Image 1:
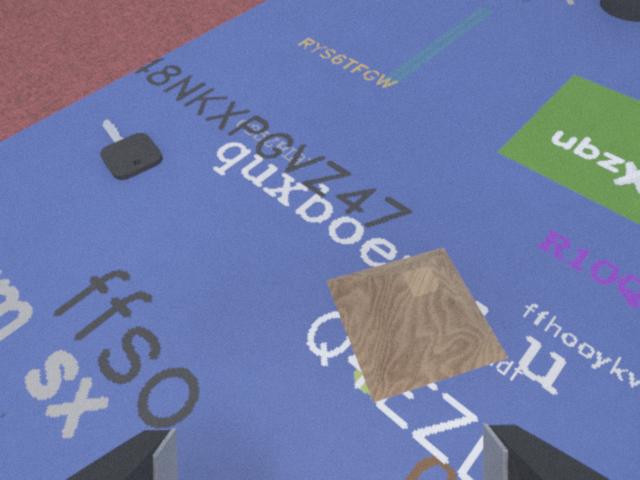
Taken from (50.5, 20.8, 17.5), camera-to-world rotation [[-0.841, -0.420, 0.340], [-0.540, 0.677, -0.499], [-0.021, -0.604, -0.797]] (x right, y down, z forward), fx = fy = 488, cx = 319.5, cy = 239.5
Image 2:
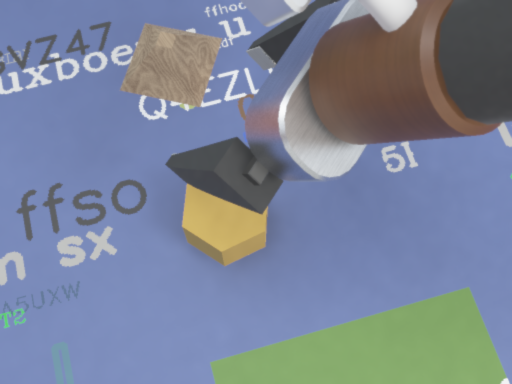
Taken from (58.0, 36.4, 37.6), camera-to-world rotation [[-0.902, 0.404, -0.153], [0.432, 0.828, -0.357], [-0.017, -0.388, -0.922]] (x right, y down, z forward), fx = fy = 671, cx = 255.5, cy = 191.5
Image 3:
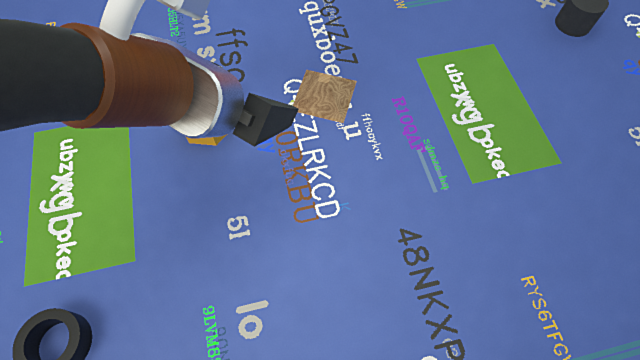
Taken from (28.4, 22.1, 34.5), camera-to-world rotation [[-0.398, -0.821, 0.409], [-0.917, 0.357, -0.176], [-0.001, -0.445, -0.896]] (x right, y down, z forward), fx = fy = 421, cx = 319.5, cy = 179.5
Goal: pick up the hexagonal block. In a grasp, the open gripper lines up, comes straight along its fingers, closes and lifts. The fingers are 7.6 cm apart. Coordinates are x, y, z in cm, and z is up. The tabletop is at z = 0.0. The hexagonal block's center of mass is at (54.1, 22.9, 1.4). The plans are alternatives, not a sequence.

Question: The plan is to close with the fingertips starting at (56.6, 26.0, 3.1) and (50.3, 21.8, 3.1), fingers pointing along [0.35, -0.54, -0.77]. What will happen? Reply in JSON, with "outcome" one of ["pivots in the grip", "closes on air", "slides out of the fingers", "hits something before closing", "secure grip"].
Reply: {"outcome": "slides out of the fingers"}

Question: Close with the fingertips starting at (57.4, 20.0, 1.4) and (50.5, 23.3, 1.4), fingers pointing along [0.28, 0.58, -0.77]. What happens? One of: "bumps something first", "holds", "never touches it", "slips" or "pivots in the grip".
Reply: holds
